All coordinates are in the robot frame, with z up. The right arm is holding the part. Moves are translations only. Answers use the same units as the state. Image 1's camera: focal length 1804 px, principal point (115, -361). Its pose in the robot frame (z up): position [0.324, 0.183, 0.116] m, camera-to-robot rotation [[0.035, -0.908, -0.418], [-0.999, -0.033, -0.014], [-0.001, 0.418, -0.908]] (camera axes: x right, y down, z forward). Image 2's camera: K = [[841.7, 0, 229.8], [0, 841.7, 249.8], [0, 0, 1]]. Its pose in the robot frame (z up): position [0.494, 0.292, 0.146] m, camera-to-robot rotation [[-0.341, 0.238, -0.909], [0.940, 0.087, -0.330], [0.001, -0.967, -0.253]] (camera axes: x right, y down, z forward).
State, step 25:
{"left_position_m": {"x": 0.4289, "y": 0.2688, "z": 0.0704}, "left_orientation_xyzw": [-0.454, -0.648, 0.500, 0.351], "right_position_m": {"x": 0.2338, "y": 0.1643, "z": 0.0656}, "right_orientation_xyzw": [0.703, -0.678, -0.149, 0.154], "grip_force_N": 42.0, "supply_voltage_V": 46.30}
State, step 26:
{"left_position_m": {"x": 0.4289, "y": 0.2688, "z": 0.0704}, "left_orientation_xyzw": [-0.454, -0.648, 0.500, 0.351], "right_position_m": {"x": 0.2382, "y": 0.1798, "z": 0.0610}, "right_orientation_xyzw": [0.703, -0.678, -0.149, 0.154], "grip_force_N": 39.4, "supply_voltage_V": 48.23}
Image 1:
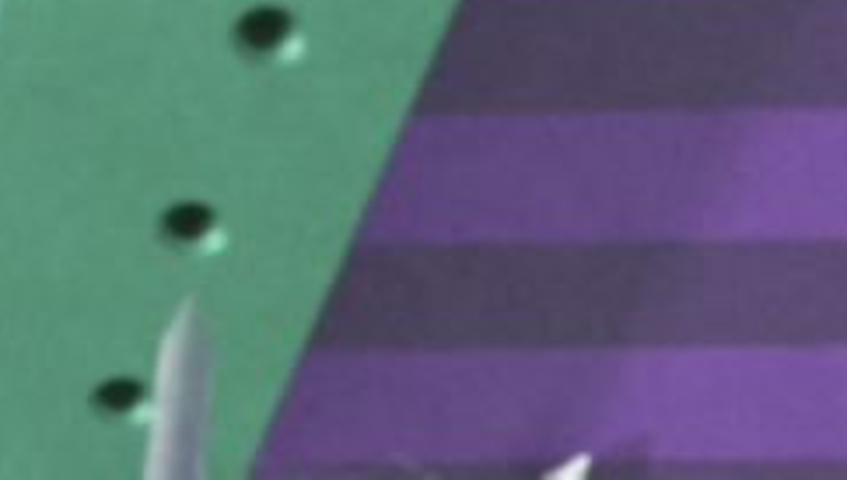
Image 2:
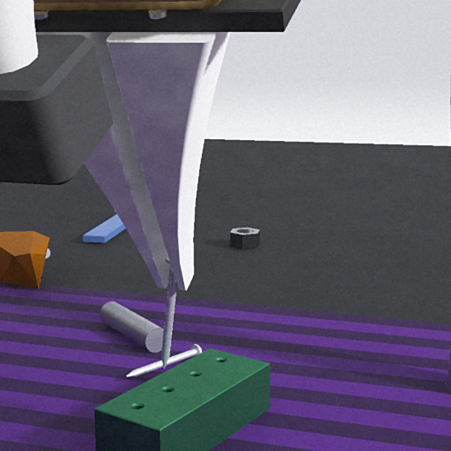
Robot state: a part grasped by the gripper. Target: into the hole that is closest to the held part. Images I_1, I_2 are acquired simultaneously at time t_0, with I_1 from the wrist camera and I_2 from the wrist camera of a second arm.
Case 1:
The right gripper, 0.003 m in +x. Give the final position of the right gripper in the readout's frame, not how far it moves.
{"x": 0.2412, "y": 0.1798, "z": 0.0610}
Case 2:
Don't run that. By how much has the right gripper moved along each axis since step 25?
{"x": 0.0044, "y": 0.0155, "z": -0.0046}
